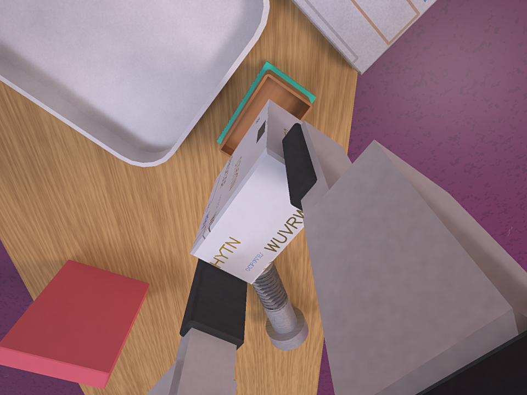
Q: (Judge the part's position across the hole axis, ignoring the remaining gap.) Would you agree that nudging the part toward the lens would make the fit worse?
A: No
